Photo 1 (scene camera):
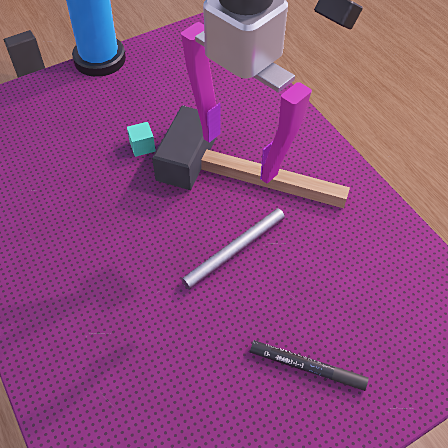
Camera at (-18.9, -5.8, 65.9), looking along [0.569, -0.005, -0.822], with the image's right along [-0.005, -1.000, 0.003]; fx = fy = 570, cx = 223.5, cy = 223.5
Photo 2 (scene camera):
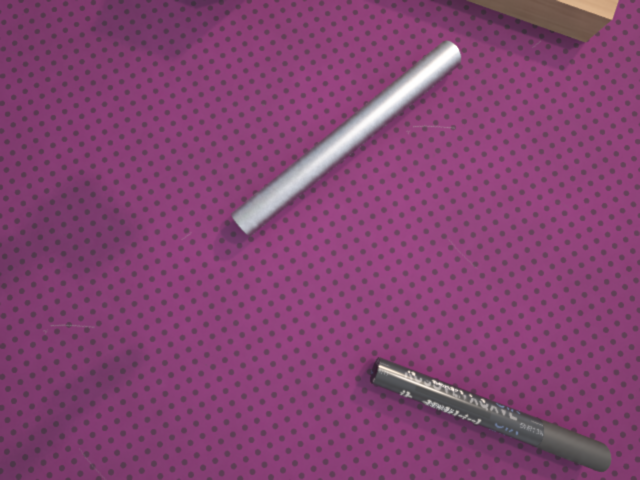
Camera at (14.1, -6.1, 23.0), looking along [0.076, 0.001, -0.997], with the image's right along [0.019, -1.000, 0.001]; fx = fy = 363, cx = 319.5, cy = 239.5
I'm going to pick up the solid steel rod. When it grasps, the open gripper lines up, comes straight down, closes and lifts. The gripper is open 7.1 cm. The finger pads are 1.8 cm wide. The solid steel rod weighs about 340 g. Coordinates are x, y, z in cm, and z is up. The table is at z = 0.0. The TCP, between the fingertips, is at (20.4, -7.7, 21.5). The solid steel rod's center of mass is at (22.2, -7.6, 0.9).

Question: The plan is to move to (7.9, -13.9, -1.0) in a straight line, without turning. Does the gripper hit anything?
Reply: Yes
